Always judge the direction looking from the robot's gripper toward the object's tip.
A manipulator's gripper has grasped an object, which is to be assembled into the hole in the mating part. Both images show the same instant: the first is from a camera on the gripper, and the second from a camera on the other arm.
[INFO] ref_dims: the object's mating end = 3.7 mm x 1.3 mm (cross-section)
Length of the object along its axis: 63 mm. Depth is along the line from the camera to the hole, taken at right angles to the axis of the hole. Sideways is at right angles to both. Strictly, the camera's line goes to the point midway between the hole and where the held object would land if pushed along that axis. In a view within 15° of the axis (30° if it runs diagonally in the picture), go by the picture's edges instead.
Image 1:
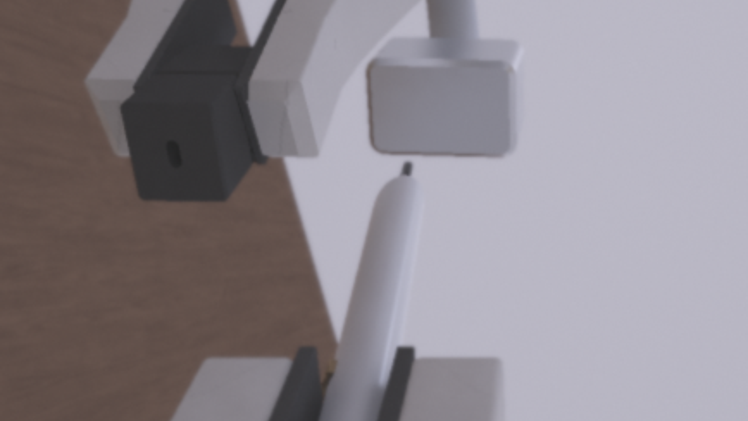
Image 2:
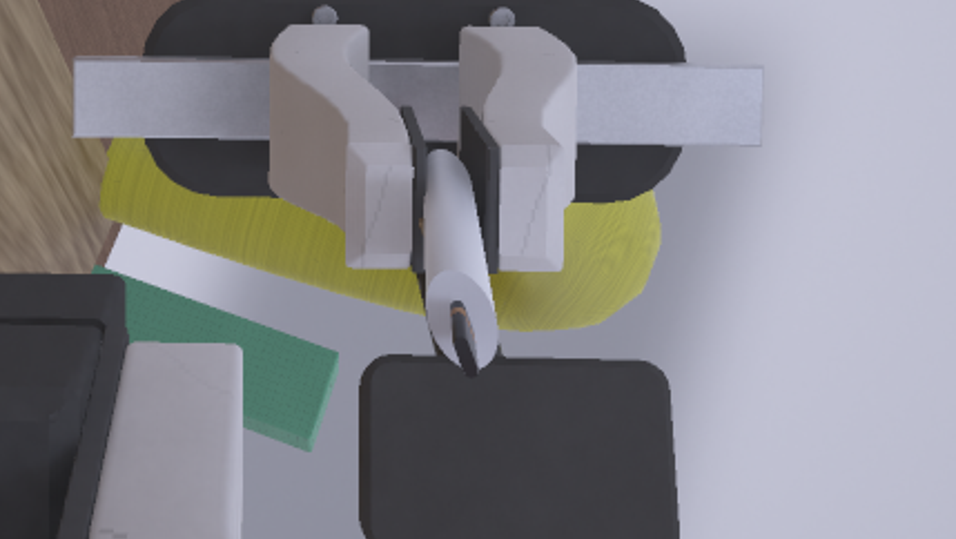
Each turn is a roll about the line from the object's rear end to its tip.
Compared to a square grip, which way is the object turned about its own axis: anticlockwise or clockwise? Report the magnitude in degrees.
clockwise, 21°
